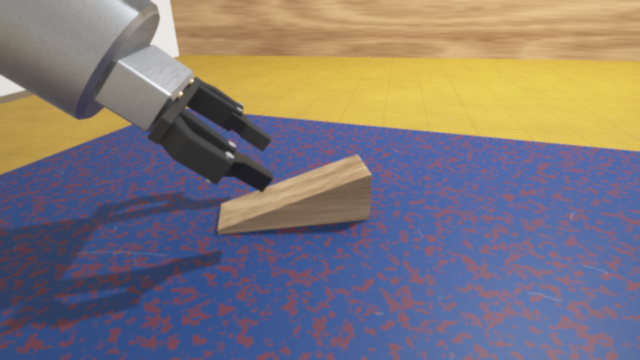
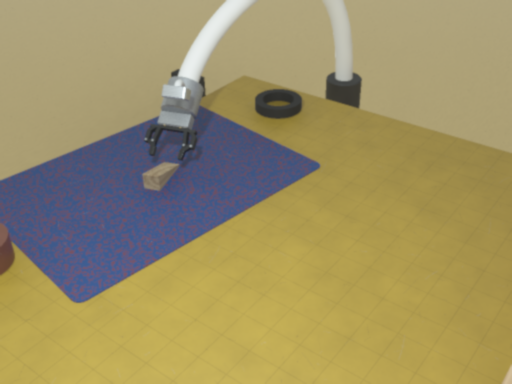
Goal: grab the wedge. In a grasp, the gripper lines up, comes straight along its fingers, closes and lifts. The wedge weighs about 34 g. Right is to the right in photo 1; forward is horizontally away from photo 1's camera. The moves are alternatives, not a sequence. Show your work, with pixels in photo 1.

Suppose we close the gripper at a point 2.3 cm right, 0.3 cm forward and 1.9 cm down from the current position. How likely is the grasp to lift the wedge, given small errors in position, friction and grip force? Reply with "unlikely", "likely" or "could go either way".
Open fingertips: (300, 169) and (308, 205)
Their height above the table: 1.8 cm
Way in: clear.
The fingers overlap it by 0.6 cm from their tips.
Width at the pads: 3.3 cm
Once gripped, the pads press on it head-on.
Weight: about 34 g
Center of mass: (312, 197)
The pads can hold that.
Answer: likely

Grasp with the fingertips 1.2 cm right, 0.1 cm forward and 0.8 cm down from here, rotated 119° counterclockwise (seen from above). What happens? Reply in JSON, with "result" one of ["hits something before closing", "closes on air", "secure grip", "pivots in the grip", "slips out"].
Open fingertips: (249, 183) and (319, 161)
Their height above the table: 2.9 cm
Way in: a finger hits the wedge at (333, 164).
Answer: {"result": "hits something before closing"}

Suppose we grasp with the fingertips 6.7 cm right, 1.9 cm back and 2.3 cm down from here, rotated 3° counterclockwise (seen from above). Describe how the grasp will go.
Open fingertips: (362, 187) and (389, 230)
Their height above the table: 1.4 cm
Way in: a finger hits the wedge at (330, 172).
Answer: A finger hits the wedge on the way in.
